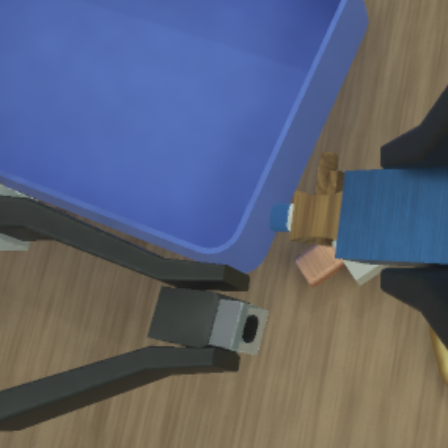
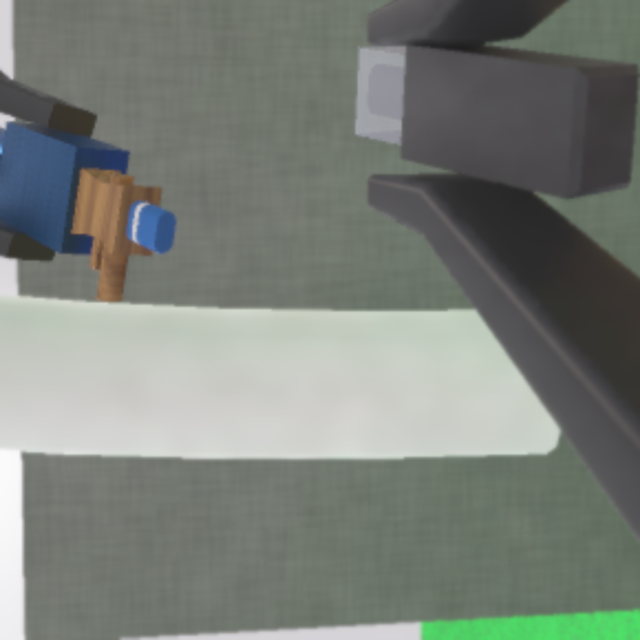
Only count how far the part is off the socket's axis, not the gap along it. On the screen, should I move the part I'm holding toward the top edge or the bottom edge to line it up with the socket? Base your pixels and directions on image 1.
bottom

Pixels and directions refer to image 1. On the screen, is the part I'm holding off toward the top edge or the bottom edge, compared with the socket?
top

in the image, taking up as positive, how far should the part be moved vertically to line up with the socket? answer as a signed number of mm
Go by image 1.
-27.6 mm

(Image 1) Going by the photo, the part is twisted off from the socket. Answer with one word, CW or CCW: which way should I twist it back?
CW

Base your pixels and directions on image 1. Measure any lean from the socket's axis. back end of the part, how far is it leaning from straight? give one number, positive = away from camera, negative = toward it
+4°

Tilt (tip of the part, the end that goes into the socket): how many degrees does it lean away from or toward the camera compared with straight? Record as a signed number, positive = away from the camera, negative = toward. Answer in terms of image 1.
-4°

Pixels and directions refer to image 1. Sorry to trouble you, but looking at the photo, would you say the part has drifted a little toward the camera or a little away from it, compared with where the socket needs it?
toward

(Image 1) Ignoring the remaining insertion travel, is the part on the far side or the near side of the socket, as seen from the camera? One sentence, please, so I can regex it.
It is on the near side.

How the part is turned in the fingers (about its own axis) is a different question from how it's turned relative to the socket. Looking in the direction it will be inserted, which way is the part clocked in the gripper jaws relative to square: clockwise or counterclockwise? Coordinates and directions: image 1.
Clockwise

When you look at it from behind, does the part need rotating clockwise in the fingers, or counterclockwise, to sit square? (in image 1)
counterclockwise
